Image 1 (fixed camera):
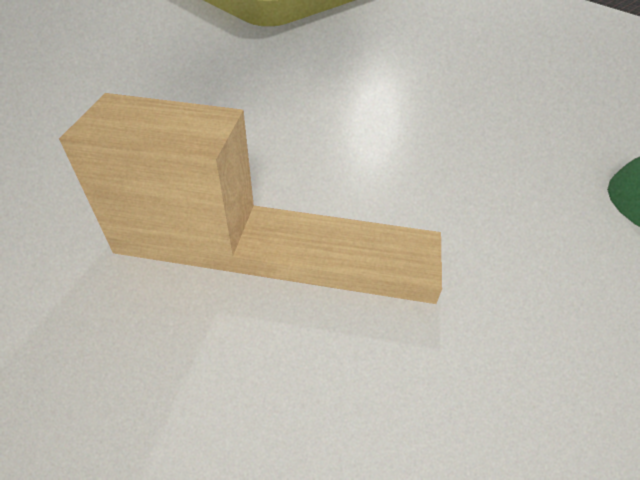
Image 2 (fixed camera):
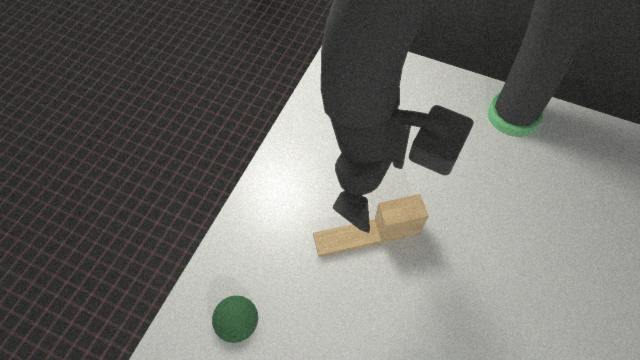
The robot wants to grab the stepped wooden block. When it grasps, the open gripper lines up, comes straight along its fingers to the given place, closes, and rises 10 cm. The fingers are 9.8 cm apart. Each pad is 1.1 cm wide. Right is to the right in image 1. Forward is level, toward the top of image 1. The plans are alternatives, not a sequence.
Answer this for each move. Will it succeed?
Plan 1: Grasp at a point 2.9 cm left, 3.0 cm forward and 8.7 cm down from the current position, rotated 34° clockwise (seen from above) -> No.
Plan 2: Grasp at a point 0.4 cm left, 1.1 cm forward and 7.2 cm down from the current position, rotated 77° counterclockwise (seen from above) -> No.
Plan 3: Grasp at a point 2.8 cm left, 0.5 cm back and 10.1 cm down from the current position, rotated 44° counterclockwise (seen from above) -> Yes.
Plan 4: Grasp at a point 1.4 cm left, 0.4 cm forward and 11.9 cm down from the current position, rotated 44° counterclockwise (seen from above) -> Yes.
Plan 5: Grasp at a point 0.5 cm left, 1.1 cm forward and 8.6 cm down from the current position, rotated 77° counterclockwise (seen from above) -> No.
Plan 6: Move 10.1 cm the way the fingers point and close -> No.
